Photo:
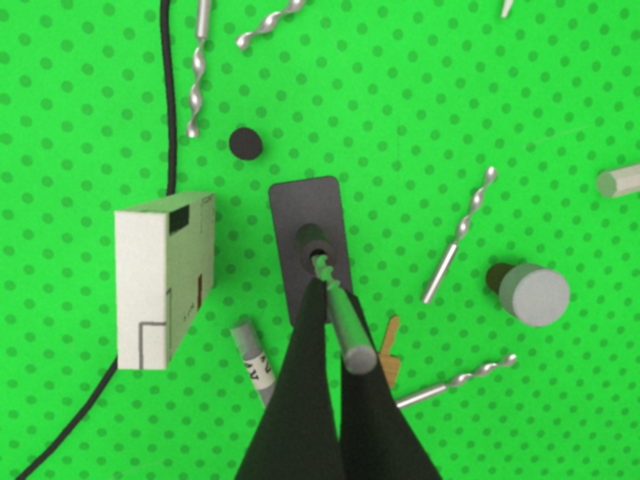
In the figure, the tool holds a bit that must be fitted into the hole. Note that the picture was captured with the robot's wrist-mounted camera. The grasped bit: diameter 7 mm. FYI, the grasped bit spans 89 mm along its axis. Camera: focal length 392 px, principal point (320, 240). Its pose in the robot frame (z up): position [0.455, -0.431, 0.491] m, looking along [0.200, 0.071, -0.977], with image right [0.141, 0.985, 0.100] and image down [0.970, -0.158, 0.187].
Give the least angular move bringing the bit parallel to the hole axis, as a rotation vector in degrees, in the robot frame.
[0, -1, 0]
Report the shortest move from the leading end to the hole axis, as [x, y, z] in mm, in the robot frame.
[0.9, 0.1, 0.0]
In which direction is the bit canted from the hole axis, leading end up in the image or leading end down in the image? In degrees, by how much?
up, 1 degree
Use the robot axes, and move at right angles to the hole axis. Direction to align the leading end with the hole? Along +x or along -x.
+x
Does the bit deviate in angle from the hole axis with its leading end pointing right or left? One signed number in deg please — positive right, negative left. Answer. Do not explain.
0
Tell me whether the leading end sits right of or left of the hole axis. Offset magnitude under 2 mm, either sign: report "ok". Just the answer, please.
ok
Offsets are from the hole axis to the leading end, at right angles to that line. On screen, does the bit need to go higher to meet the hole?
No
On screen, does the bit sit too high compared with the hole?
Yes
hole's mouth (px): (318, 257)
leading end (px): (319, 258)
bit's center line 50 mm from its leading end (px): (335, 298)
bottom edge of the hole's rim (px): (318, 265)
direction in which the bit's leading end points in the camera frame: [-0.10, -0.20, 0.97]
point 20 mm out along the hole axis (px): (323, 269)
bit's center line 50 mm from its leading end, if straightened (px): (335, 296)
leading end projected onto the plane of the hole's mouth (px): (318, 255)
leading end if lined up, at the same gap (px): (319, 260)
